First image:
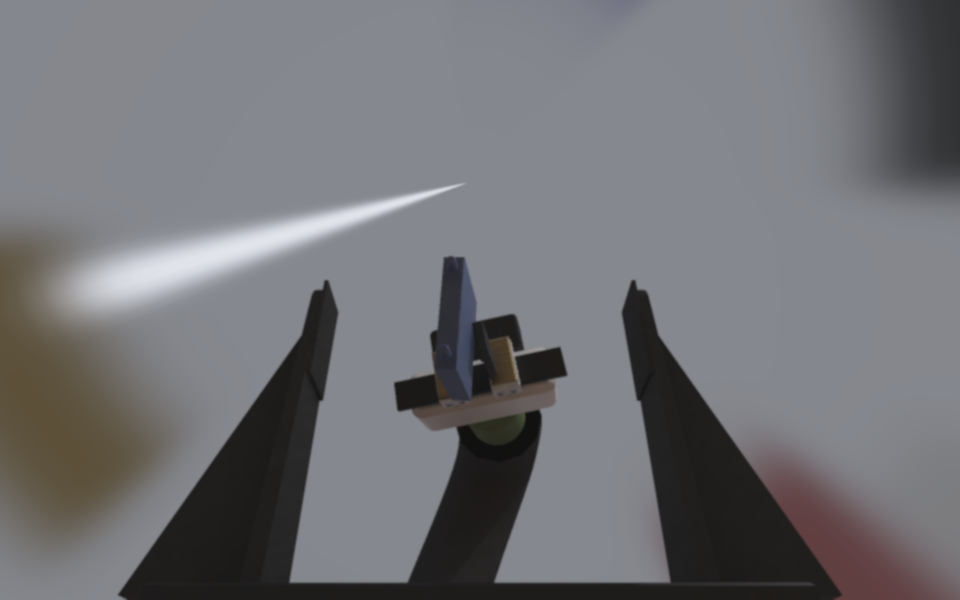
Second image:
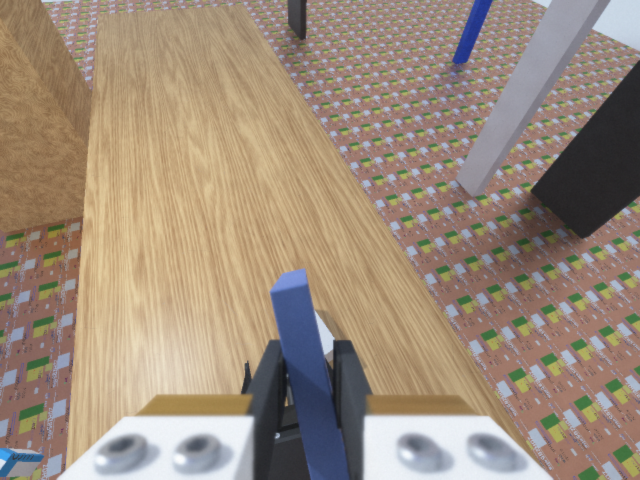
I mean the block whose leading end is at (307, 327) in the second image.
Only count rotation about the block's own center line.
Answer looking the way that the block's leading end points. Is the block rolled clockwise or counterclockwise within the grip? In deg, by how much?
counterclockwise, 13°

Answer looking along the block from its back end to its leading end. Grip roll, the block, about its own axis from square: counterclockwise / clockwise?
counterclockwise
